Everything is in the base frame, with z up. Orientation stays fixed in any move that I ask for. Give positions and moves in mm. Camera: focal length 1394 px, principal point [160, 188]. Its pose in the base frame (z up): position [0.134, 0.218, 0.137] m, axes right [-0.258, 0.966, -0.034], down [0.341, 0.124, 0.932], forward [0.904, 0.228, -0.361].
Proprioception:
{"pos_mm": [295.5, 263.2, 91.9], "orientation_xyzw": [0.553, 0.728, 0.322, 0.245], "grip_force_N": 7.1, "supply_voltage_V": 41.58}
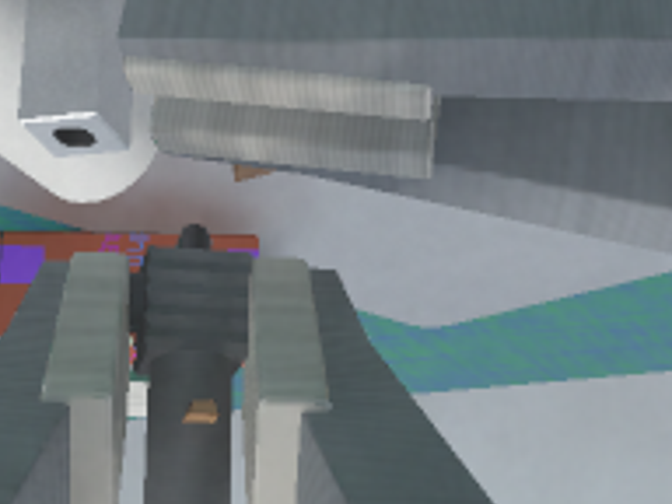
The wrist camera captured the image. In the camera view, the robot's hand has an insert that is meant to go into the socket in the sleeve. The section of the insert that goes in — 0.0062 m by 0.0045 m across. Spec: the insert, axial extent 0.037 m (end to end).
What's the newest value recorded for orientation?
[0.553, 0.728, 0.322, 0.245]
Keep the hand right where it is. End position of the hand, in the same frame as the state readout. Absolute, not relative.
[295.5, 263.2, 91.9]
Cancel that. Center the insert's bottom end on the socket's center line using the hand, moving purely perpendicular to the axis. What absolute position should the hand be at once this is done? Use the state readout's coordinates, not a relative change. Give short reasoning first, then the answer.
Now at [295.5, 263.2, 91.9]
Move by [14.1, -13.3, 0.0]
x: 295.5 + 14.1 = 309.6
y: 263.2 - 13.3 = 249.9
z: 91.9 + 0.0 = 91.9
So: [309.6, 249.9, 91.9]
